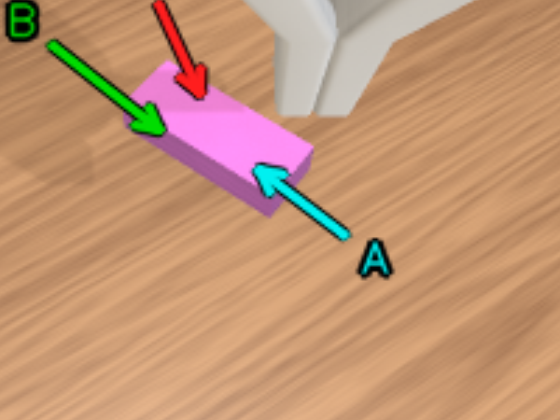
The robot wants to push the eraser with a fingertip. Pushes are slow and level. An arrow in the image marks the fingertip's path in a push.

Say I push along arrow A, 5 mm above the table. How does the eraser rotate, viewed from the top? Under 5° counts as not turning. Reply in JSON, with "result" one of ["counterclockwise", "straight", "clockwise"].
{"result": "straight"}
